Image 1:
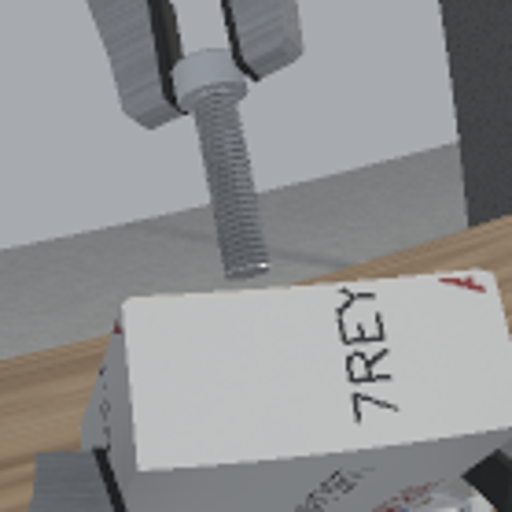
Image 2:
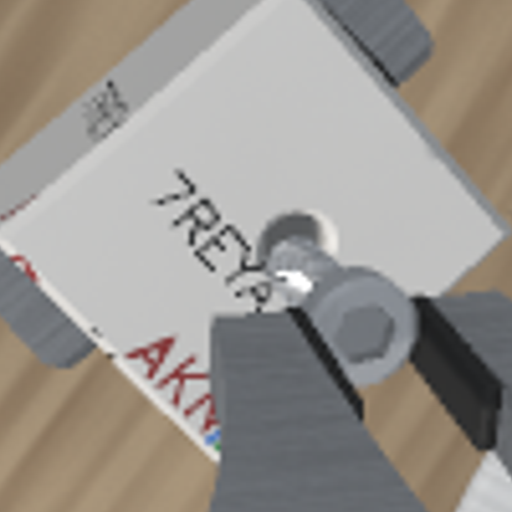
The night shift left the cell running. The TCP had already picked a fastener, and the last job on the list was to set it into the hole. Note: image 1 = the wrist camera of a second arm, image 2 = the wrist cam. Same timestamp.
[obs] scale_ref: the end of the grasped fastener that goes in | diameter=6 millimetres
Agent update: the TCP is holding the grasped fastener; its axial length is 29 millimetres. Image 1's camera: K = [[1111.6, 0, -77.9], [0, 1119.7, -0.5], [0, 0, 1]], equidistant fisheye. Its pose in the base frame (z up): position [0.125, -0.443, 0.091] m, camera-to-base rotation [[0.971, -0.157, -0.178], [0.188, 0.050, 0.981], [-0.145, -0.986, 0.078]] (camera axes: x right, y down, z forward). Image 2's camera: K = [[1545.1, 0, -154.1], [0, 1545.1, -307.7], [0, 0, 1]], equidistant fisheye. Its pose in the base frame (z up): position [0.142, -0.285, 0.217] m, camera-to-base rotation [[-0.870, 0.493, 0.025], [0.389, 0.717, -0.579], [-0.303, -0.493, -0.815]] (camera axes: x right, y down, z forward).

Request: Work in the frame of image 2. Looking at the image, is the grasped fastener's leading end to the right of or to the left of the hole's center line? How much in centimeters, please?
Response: left, 0.31 cm
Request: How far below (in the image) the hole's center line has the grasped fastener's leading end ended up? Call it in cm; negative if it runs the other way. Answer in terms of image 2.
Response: -0.21
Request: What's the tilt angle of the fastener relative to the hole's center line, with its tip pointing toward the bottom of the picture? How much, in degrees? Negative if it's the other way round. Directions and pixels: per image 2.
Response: 10.2
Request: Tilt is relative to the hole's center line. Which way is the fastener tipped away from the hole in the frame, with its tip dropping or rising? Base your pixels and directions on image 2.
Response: dropping
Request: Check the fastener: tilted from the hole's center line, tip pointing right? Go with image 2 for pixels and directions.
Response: yes
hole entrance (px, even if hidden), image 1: (246, 363)
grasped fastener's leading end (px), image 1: (248, 273)
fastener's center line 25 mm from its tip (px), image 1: (210, 86)
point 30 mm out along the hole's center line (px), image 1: (212, 150)
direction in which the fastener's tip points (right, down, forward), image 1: [0.09, 0.87, -0.49]
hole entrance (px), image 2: (296, 247)
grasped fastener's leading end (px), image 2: (294, 265)
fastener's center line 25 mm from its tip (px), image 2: (354, 324)
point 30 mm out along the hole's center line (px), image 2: (382, 366)
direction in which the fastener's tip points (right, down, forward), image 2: [0.08, 0.16, 0.98]
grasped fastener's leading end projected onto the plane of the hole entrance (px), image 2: (270, 230)
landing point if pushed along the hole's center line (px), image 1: (260, 351)
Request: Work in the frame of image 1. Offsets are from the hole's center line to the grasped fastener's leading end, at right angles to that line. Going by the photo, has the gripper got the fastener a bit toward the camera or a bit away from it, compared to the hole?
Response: A bit toward the camera, 3.2 mm.
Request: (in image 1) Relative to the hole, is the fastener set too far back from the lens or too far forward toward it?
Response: Too far forward toward the lens, 3.2 mm.
